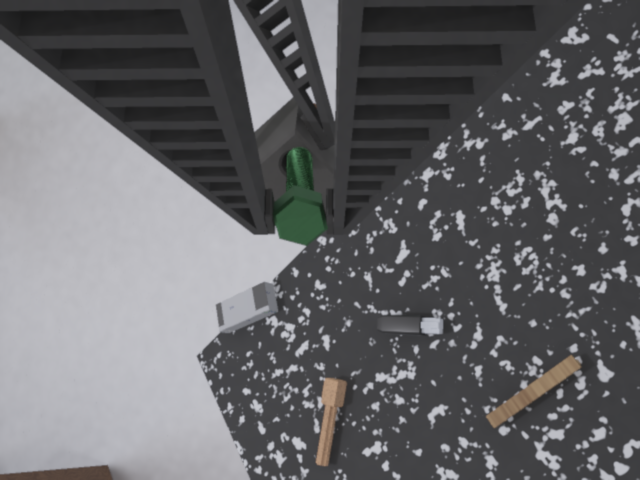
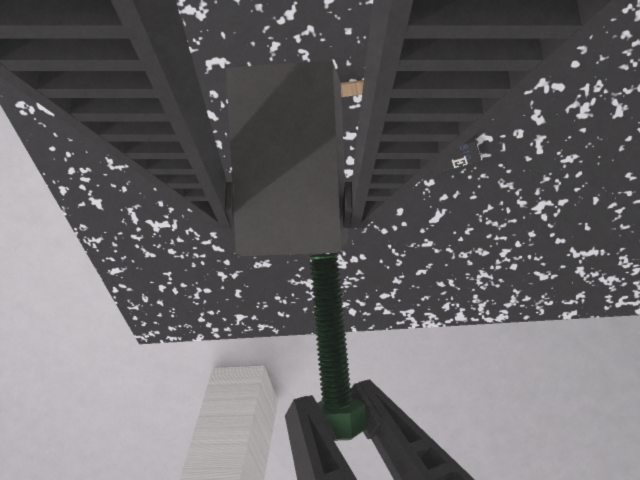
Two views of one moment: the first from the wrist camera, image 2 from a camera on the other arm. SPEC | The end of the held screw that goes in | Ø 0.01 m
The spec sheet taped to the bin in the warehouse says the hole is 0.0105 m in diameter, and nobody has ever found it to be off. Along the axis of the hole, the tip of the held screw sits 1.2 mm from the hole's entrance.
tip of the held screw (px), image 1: (299, 158)
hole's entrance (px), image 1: (294, 164)
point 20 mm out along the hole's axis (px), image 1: (292, 184)
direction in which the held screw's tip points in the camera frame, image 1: [-0.03, -0.46, 0.89]
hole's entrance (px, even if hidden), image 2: (312, 251)
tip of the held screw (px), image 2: (323, 254)
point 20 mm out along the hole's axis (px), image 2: (315, 313)
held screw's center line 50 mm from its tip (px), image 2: (337, 409)
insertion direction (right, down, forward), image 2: [-0.05, -1.00, -0.05]
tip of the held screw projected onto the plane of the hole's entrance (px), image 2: (323, 251)
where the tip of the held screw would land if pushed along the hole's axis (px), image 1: (299, 157)
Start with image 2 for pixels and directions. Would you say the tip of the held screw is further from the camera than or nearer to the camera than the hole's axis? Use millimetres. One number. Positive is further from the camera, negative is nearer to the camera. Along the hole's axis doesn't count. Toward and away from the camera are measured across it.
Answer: -1.1
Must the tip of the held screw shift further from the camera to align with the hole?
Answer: yes
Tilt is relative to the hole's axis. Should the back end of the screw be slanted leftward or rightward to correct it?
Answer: It should be slanted leftward.
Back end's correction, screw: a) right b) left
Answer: b
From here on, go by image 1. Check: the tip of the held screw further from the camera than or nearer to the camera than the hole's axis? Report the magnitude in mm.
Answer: nearer, 3.2 mm
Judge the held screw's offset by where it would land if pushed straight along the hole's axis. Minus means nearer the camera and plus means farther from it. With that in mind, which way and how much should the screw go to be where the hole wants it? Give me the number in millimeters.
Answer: +3.2 mm
